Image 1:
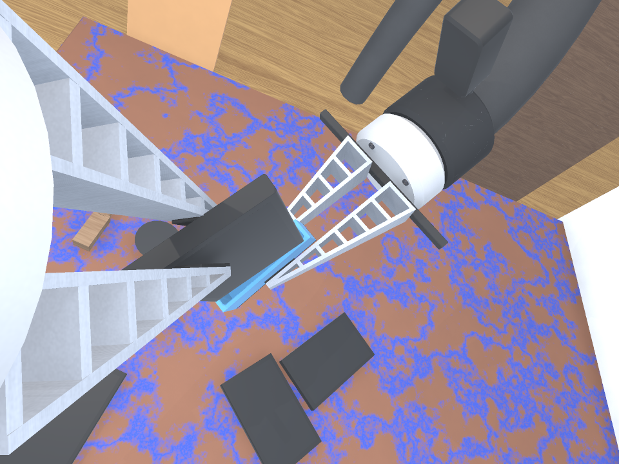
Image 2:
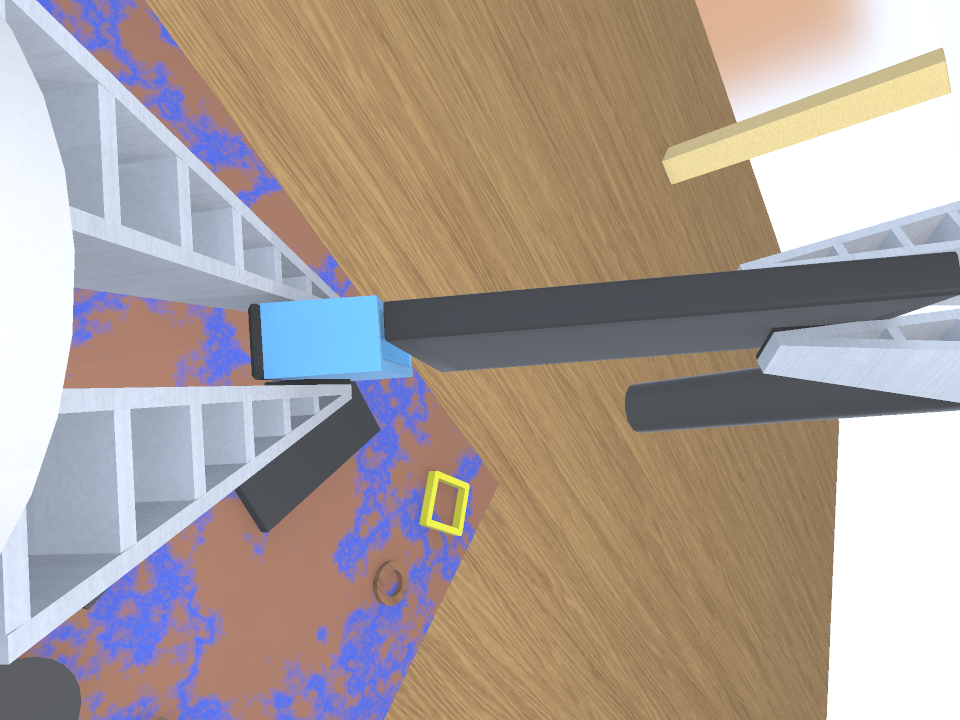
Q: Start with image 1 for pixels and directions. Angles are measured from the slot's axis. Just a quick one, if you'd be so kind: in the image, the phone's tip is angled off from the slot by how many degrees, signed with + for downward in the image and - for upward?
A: +5.1°
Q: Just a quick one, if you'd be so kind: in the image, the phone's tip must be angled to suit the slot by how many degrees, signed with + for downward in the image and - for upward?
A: -5.1°
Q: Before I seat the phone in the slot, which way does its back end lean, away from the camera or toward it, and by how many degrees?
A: Toward the camera, by 5.5 degrees.
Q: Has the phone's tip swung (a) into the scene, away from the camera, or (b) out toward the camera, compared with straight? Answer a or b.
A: a
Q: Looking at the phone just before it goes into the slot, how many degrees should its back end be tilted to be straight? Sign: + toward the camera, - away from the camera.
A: -5.5°
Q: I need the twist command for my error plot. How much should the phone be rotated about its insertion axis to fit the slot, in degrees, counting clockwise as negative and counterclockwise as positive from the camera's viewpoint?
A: 4.9°
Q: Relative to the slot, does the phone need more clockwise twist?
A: No.
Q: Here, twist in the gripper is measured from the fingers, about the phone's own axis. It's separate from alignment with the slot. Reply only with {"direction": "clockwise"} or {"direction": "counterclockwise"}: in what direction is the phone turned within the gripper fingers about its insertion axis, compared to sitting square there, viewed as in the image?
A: {"direction": "counterclockwise"}
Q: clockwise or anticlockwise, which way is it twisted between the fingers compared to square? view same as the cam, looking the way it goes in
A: anticlockwise
